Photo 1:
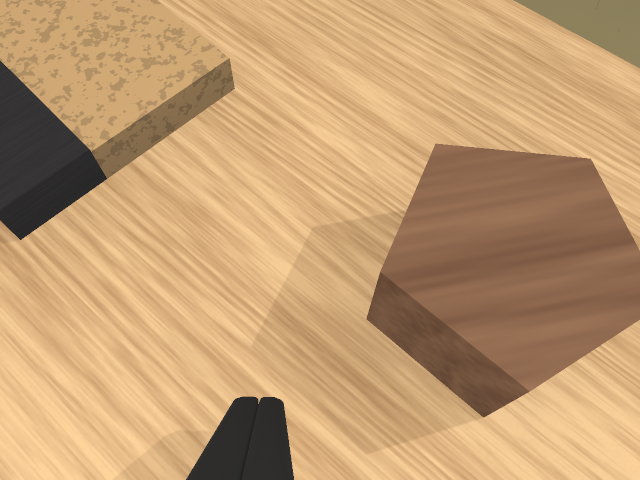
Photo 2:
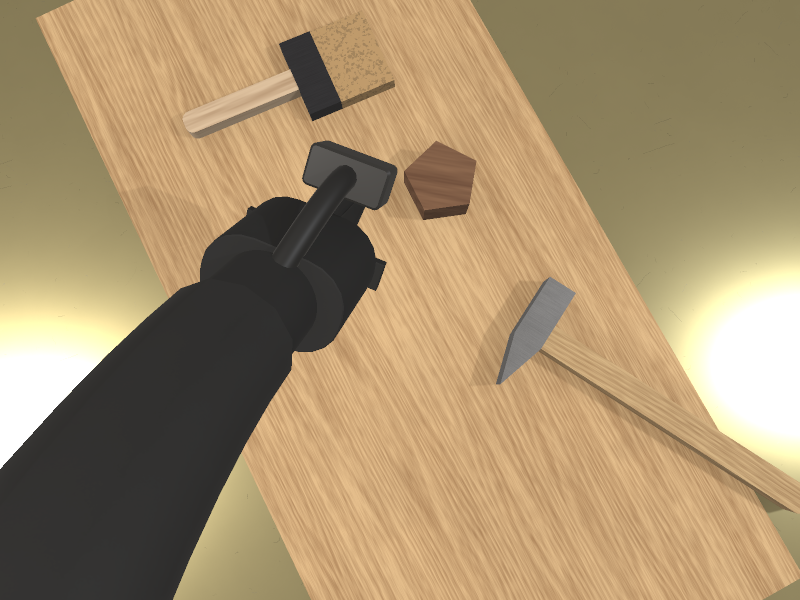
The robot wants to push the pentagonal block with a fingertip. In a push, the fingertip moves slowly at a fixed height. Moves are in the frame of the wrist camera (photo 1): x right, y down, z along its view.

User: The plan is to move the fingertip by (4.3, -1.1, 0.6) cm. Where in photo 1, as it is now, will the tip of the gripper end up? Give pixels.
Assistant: (475, 343)

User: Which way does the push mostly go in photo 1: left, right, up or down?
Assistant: right

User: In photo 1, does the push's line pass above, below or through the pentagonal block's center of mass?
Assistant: Below it

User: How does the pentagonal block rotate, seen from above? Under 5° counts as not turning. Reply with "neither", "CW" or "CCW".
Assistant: CCW

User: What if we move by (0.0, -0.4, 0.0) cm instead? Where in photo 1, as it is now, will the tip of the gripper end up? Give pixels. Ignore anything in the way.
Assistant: (259, 381)

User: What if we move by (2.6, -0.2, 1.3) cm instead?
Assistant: (387, 375)
